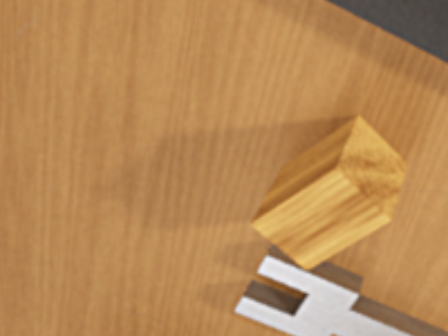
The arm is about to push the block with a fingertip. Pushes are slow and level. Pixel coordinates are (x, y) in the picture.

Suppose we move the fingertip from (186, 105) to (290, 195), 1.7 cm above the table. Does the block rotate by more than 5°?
Yes.
